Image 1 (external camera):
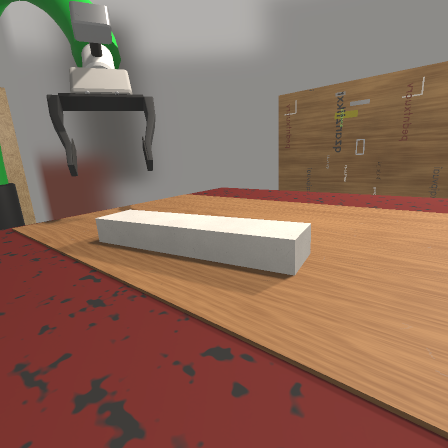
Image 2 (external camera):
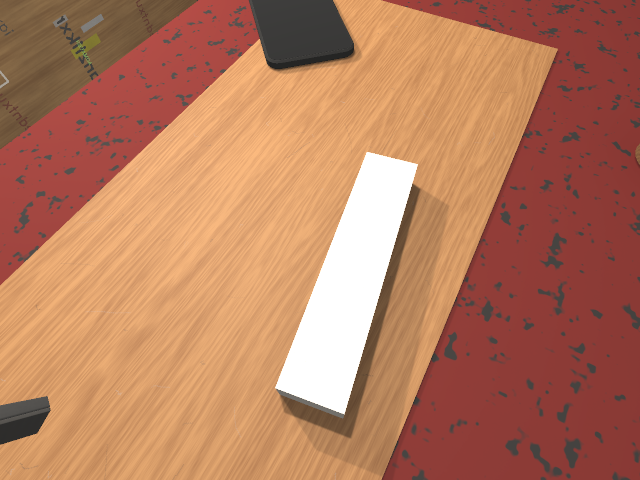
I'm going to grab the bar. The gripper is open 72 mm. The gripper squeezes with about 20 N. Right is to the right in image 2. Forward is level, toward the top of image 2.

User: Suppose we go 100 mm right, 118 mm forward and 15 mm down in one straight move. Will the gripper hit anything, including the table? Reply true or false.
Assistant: false
